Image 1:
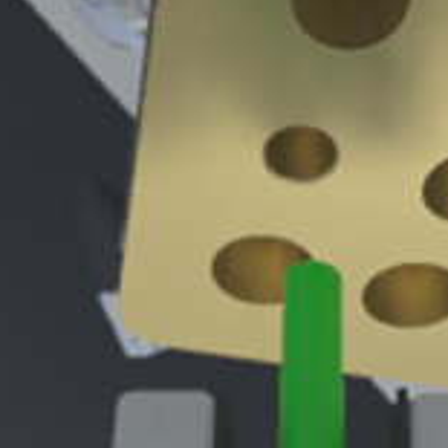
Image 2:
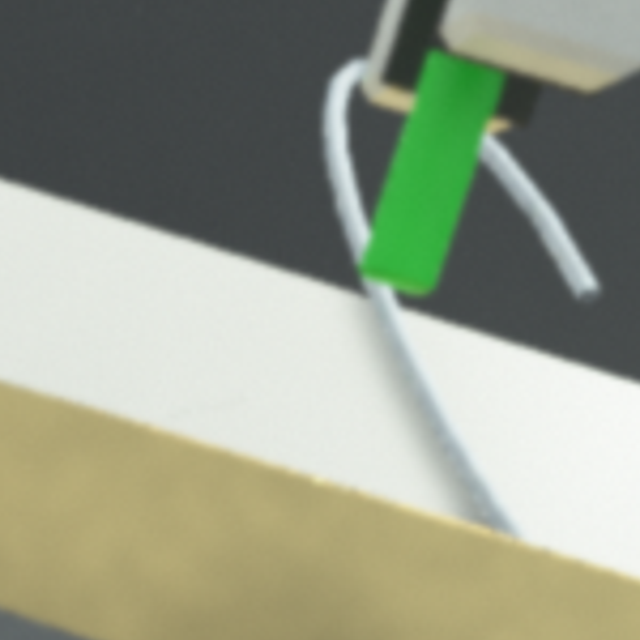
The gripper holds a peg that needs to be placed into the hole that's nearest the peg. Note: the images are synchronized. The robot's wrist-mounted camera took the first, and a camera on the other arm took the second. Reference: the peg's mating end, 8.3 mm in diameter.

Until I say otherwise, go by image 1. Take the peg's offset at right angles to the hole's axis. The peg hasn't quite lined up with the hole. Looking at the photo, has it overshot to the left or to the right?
It has overshot to the right.

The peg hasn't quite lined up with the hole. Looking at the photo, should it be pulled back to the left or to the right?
It should be pulled back to the left.

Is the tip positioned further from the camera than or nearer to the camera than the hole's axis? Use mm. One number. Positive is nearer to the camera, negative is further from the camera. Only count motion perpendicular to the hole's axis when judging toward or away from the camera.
-0.2
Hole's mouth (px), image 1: (300, 156)
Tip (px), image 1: (312, 276)
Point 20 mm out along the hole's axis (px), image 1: (299, 259)
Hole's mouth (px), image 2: (329, 482)
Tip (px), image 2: (393, 284)
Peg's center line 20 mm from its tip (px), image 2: (452, 109)
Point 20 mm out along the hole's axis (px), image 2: (387, 309)
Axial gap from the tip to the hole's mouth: 22.9 mm
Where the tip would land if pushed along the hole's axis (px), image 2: (327, 482)
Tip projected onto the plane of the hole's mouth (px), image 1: (313, 157)
